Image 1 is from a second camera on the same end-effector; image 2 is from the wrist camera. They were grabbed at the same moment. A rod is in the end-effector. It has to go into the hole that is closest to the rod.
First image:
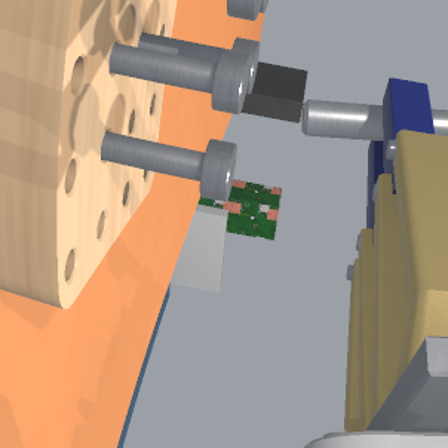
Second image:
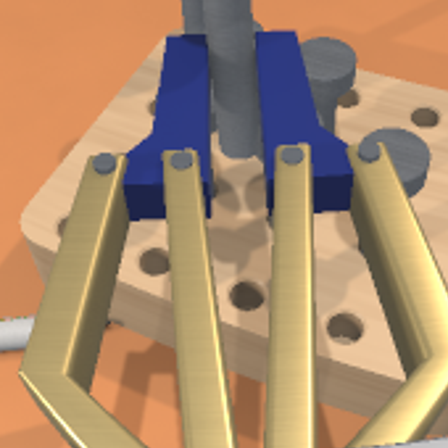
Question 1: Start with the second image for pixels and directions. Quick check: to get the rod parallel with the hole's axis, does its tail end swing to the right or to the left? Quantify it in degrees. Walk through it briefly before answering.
Tip at [241, 148]
30 mm back along its center line: [232, 56]
If it were straight, that would be at [237, 63]
The difference has a component of 5.2 px to the left
At about 4.25 px/mm, that's 5.2 / 4.25 = 1.2 mm
Its tail end leans asin(1.2 / 30) = 2° that way, so its tip points to the right
Answer: right, 2°
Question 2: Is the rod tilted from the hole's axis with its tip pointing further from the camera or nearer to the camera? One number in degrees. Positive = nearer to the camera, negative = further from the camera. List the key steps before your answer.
If it were straight, the rod would be seen about 42° from end-on
It's seen about 48° from end-on
Its tail end leans 48 - 42 = 6° further from the camera, so its tip points nearer to the camera
Answer: 6
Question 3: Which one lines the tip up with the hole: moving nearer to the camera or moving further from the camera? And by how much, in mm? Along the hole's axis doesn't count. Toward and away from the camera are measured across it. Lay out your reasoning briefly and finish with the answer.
The second image: tip at [241, 148], hole at [247, 293]
The first image: tip at [302, 117], hole at [79, 75]
Let g be the gap along the axis, d the offset away from the second image's camera, and s the offset to the right in the second image
s ≈ -0.1 mm
In the second image it looks 37.9 mm out along the axis: 0.51 g + 0.86 d = 37.9
In the first image it looks 66.8 mm out along the axis: 0.93 g + 0.27 d + 0.24 s = 66.8
Solving: g = 71.3 mm, d = 1.8 mm
Answer: nearer, 1.8 mm
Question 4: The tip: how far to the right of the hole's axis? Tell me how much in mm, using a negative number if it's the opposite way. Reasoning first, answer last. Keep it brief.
Tip at [241, 148], hole at [247, 293]
Gap along the axis ≈ 71.3 mm
Pushed straight in, it lands at [246, 289]
Its miss has a component of 0.2 px to the left
Scale that way ≈ 3.06 px/mm
Offset = 0.2 / 3.06 = 0.1 mm
Answer: -0.1
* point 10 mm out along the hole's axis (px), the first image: [108, 81]
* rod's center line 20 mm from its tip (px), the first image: [367, 122]
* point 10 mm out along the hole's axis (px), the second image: [246, 278]
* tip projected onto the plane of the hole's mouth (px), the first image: [81, 72]
